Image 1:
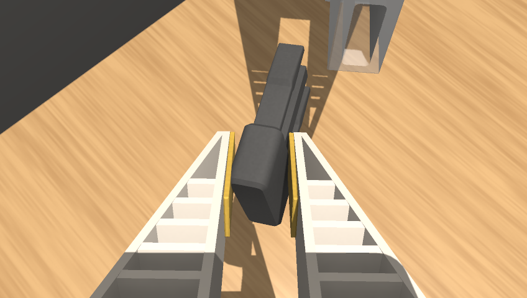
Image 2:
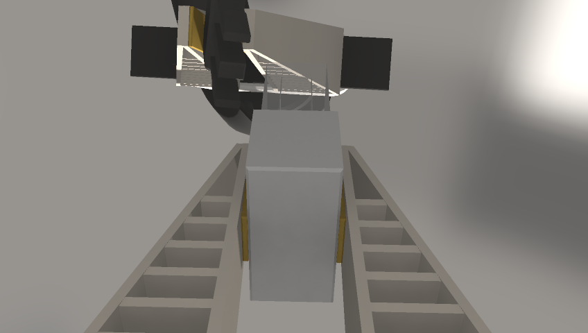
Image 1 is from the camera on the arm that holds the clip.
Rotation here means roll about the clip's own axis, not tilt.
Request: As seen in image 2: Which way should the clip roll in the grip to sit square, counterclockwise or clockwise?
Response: Counterclockwise
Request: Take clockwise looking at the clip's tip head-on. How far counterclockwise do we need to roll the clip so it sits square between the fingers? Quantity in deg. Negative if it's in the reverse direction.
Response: +10
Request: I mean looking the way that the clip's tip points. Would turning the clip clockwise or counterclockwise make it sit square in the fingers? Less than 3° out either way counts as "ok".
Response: Clockwise
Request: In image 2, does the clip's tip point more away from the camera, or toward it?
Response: Toward
